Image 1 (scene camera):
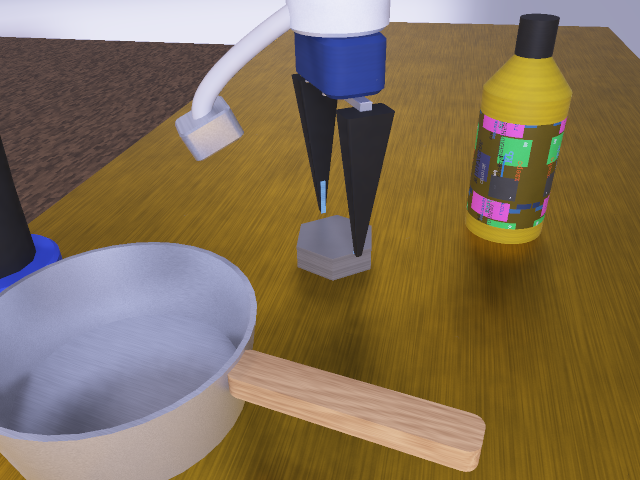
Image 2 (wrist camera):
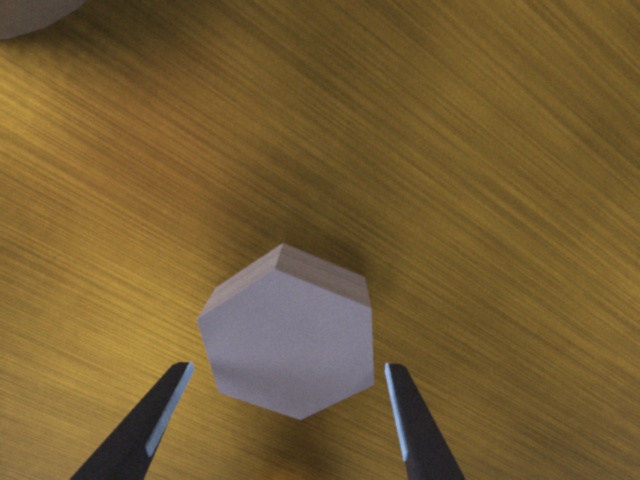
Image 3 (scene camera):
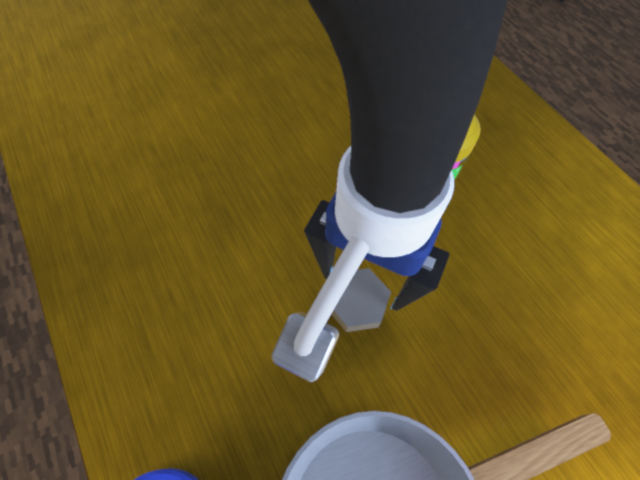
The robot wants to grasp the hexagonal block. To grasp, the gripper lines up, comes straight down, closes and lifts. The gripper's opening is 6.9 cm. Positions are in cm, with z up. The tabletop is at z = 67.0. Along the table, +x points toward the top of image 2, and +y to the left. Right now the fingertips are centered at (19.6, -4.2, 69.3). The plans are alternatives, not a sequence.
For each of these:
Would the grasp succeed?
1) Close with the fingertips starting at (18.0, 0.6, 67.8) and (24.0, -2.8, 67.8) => No
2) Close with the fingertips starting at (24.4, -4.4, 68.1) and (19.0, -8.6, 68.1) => No
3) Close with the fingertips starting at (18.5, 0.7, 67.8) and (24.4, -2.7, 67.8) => No
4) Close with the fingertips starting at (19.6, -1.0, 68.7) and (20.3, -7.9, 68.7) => Yes
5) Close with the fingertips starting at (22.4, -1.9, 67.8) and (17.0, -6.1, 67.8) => Yes
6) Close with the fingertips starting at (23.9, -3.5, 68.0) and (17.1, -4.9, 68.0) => No
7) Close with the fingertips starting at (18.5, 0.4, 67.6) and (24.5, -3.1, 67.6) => No
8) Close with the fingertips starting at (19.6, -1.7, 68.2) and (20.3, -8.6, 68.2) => No
